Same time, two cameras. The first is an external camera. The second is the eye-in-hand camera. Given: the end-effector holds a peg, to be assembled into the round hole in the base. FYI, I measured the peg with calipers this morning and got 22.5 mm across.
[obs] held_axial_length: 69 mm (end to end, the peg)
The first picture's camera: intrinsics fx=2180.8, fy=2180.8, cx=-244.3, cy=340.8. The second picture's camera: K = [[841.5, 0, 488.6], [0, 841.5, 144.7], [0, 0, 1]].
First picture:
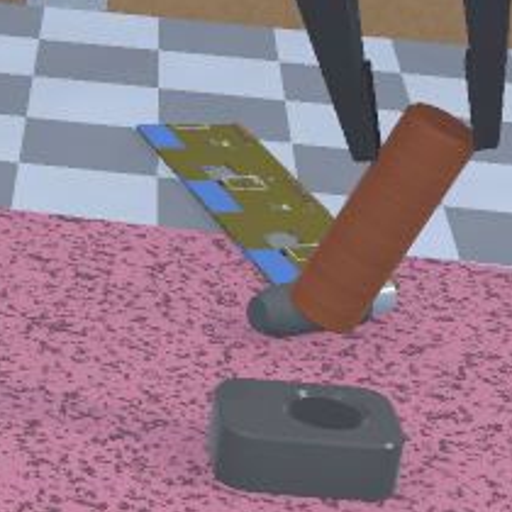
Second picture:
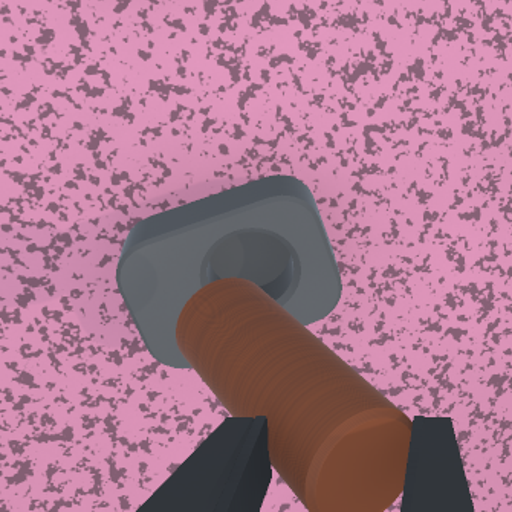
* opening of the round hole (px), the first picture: (326, 409)
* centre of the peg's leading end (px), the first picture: (319, 312)
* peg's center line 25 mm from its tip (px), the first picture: (363, 245)
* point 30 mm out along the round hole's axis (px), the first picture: (342, 319)
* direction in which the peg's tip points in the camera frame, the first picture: [-0.39, 0.77, 0.50]
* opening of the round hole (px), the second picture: (251, 273)
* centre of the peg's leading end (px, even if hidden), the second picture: (222, 321)
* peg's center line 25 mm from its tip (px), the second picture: (265, 365)
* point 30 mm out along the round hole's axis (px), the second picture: (253, 326)
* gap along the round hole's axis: 29.7 mm
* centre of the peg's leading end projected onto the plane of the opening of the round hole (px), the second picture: (223, 268)
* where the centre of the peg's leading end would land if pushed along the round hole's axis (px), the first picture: (303, 401)
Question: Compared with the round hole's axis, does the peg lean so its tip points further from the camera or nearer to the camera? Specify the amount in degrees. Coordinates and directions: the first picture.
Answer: 0 deg
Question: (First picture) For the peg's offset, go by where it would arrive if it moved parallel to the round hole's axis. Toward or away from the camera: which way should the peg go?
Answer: Toward the camera
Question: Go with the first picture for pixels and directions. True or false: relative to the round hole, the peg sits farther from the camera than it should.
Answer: True
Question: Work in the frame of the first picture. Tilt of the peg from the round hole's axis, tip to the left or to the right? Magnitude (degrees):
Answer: 21 deg left
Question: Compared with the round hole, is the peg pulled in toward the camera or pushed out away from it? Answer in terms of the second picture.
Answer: Pulled in
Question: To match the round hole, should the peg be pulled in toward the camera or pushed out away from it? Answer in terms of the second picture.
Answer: Pushed out
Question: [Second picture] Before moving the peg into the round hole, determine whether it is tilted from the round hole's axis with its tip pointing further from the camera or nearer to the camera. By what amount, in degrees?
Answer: 2 deg further
